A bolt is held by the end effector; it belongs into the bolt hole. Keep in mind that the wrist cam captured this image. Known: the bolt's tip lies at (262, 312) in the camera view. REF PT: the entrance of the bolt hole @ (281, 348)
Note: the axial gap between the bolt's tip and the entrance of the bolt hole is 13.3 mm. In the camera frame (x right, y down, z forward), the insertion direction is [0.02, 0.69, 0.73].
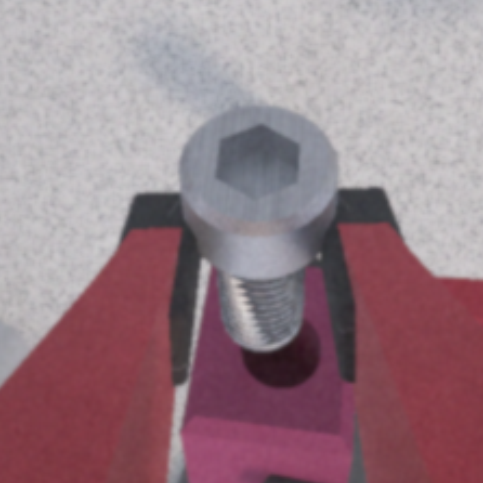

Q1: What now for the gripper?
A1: Move the bolt 3 mm to the right and 1 mm further from the camera. Then guide it straight in.
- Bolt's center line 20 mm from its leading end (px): (260, 239)
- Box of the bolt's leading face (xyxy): [222, 276, 301, 351]
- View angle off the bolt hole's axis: 24°
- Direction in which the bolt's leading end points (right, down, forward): [0.03, 0.69, 0.72]
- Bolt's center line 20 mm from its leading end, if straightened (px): (261, 241)
